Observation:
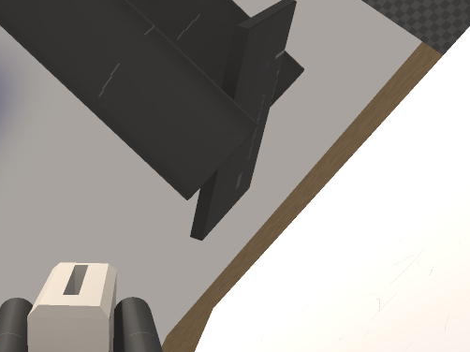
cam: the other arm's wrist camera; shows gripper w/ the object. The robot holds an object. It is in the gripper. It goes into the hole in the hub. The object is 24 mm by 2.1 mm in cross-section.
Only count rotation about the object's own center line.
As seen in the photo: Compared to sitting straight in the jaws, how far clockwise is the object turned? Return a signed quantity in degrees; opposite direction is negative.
3
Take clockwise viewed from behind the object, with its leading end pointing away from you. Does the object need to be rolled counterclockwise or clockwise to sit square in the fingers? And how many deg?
counterclockwise, 3°
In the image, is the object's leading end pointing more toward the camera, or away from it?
away
